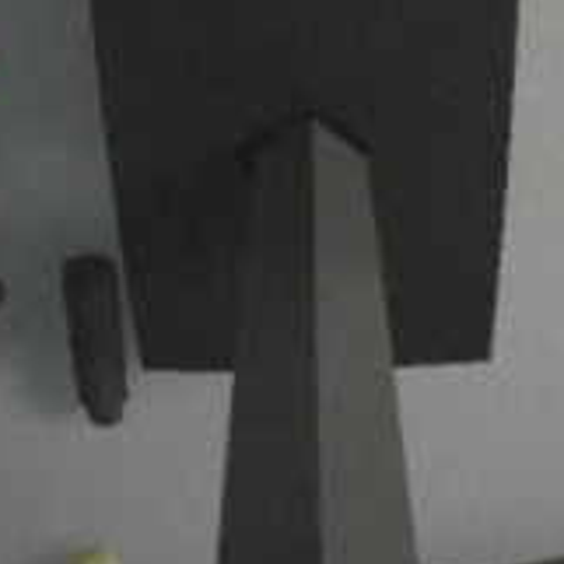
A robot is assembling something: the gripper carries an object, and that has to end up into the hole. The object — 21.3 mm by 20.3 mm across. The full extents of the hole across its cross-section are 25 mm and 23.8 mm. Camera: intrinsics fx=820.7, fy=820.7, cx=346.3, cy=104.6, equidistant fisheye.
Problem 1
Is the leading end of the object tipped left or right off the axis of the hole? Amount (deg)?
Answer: 0°
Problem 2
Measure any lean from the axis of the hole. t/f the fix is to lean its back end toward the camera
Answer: true
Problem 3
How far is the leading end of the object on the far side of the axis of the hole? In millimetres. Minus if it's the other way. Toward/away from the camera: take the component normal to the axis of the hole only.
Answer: -0.2
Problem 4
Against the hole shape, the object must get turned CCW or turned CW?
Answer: CCW
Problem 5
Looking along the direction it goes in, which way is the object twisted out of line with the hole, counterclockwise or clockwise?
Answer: It's twisted 4° clockwise out of line.
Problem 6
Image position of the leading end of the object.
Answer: (310, 171)
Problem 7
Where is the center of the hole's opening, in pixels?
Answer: (301, 166)
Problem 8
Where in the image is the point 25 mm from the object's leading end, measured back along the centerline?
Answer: (311, 242)
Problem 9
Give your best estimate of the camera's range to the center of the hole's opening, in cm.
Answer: 16.4 cm
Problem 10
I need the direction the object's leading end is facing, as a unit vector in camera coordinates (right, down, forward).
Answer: [-0.04, -0.42, 0.91]
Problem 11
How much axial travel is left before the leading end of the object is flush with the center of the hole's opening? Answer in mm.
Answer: 2.5 mm
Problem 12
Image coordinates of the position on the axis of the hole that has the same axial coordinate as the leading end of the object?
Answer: (301, 172)
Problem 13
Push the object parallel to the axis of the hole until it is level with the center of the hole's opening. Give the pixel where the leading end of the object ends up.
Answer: (310, 165)
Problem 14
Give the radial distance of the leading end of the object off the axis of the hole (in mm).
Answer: 1.9
